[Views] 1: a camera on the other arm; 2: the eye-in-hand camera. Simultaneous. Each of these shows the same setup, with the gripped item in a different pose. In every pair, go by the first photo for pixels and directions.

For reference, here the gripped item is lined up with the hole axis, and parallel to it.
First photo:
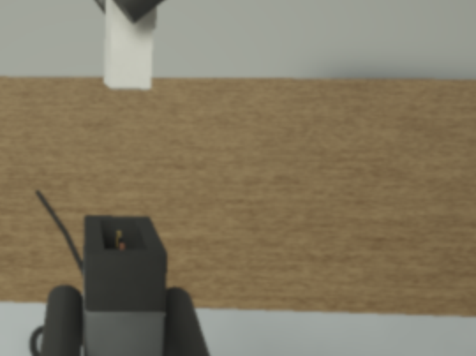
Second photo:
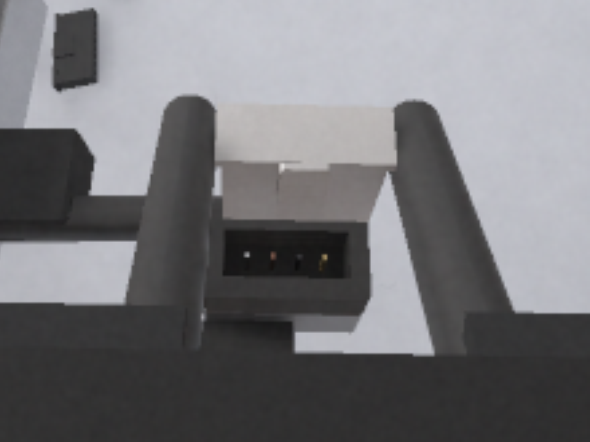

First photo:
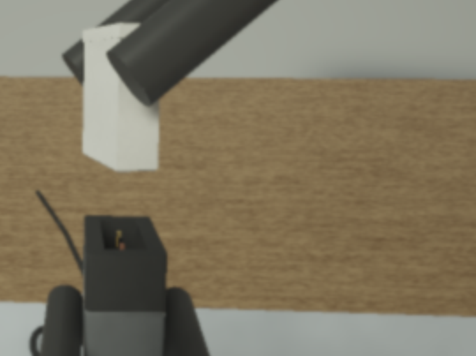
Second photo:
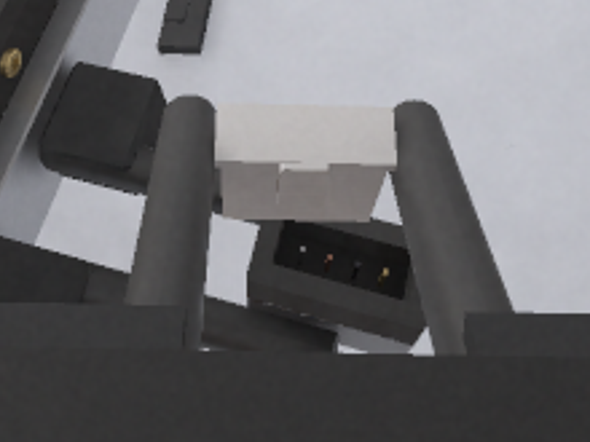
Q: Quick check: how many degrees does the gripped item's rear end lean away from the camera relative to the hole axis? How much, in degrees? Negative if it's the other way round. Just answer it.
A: 0

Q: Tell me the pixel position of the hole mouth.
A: [121, 233]

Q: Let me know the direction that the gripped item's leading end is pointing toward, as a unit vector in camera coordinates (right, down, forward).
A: [-0.02, 0.99, 0.14]

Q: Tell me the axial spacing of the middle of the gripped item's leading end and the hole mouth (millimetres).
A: 14.9 mm

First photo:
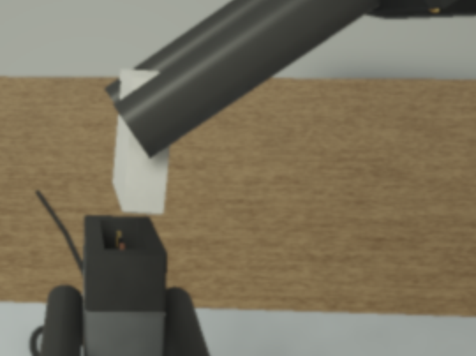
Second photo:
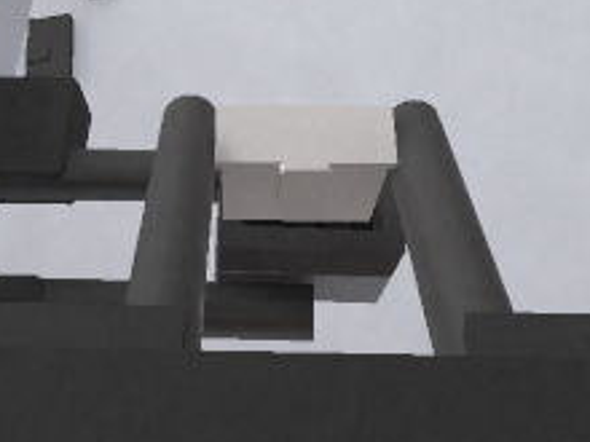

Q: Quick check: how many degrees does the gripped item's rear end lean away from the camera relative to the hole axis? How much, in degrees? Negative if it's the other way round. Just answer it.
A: -2

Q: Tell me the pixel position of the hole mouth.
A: [121, 233]

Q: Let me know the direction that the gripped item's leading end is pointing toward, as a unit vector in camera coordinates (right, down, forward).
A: [-0.07, 0.98, 0.20]

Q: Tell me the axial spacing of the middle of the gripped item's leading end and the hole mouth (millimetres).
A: 7.4 mm
